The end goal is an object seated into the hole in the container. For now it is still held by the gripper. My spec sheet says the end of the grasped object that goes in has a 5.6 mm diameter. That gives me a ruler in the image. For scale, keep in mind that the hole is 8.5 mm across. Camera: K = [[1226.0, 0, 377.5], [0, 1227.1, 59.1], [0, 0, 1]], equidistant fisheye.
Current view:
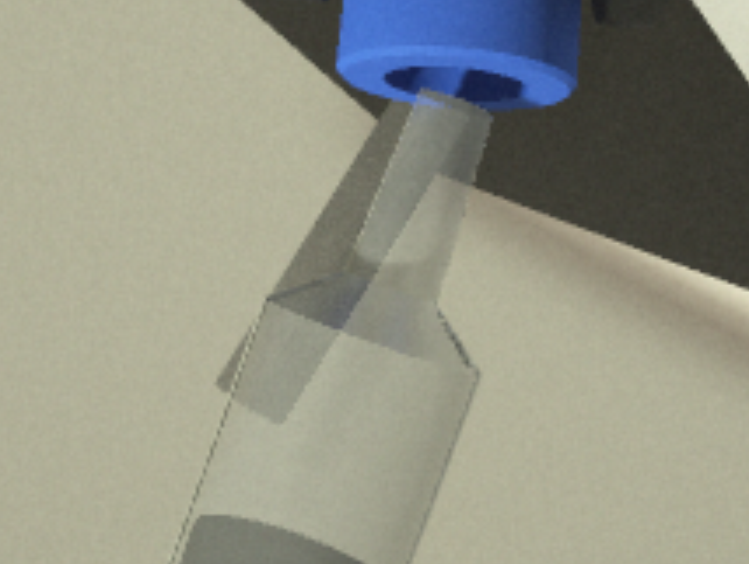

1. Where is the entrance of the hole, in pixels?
(455,84)

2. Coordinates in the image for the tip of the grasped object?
(456,103)

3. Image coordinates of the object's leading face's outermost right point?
(492,116)

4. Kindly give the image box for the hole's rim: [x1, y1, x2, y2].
[383, 66, 528, 101]

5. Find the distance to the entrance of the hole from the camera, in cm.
7.1 cm

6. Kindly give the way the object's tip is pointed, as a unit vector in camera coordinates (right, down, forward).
[0.34, -0.93, 0.16]

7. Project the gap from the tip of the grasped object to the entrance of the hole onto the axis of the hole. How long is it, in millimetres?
1 mm

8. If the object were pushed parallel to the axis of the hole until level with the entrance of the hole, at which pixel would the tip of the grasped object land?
(457,87)

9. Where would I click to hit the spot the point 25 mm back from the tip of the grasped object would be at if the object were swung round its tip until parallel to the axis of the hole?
(416,535)

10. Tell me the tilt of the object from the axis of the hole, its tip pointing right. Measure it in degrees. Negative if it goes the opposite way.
14

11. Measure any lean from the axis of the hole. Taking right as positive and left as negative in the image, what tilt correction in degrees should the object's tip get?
-14°

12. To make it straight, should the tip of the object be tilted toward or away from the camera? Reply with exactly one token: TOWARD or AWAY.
AWAY

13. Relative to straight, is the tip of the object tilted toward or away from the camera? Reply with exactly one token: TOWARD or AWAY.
TOWARD
